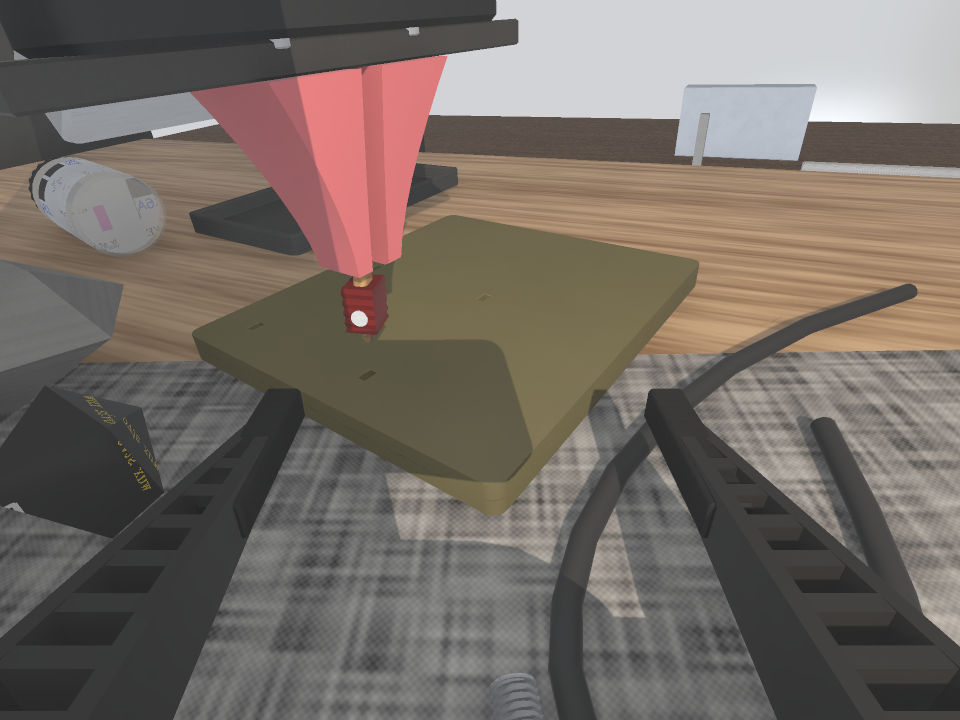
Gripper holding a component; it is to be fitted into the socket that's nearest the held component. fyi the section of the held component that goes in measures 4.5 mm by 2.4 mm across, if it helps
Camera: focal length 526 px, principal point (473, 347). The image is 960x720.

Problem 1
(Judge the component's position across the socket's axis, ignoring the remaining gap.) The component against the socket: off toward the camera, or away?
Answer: toward the camera

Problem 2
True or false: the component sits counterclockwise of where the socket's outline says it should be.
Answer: True.

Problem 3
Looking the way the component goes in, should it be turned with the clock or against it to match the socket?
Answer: With it

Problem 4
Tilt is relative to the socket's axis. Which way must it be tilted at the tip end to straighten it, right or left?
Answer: right

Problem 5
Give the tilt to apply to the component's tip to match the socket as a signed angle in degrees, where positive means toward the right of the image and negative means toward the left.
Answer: +3°

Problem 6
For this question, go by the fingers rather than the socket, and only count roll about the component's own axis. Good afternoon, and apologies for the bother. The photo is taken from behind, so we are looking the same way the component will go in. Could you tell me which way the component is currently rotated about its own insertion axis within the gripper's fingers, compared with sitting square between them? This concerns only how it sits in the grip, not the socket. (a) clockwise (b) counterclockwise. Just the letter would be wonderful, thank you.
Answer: b

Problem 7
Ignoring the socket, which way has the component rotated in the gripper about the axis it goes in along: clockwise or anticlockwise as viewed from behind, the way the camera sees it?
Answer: anticlockwise

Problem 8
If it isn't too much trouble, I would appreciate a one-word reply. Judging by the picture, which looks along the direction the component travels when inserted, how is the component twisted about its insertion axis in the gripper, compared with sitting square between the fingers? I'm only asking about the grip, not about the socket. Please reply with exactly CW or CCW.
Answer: CCW

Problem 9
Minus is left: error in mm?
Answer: 2.3 mm

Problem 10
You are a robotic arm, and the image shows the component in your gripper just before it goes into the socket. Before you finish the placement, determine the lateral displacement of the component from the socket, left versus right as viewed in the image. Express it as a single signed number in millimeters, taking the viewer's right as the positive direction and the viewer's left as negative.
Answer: +2.3 mm
